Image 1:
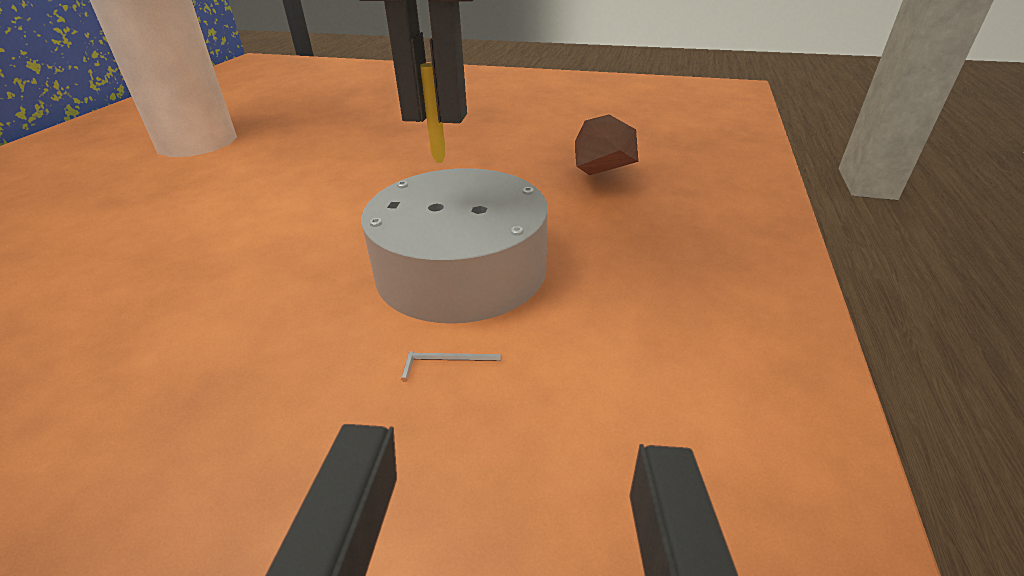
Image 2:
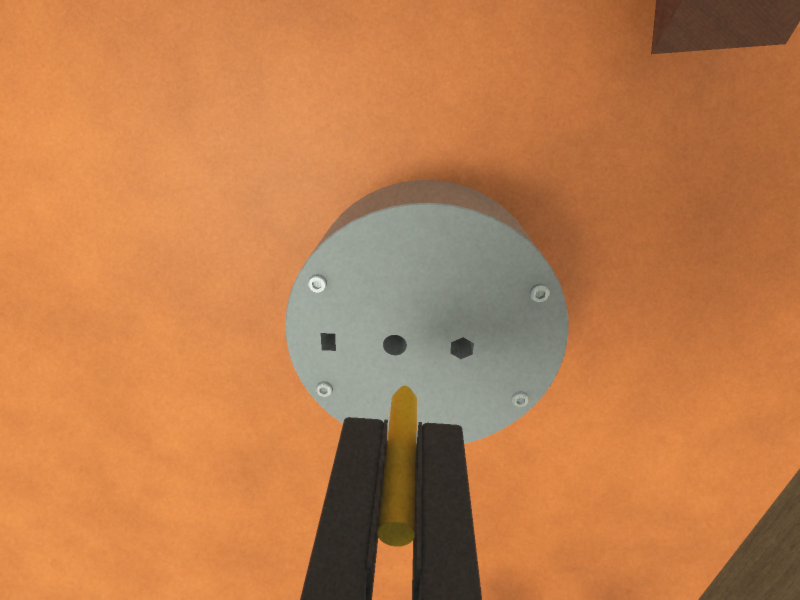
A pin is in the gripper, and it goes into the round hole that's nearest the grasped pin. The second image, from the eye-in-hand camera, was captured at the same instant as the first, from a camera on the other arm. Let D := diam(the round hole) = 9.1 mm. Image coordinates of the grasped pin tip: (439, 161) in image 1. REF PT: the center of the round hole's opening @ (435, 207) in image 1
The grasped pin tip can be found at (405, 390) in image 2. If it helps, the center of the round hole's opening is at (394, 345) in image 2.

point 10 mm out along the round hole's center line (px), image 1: (433, 191)
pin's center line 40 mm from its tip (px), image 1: (430, 85)
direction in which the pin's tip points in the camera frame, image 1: [0.02, 0.79, 0.61]
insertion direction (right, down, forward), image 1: [0.02, 0.79, 0.61]
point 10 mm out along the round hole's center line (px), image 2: (393, 359)
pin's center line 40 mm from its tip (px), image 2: (398, 496)
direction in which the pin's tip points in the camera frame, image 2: [0.05, -0.43, 0.90]
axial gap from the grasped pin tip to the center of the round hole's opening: 28 mm
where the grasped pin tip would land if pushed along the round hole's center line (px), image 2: (407, 344)
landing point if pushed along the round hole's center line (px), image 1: (444, 207)
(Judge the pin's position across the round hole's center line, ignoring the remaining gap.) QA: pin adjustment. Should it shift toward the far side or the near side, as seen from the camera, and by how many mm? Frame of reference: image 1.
Far side, 1 mm
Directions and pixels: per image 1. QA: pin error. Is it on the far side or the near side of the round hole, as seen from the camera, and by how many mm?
Near side, 1 mm
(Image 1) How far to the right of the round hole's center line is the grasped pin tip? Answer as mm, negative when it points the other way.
5
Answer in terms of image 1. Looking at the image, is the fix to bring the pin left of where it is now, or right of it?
The fix is to bring it left.
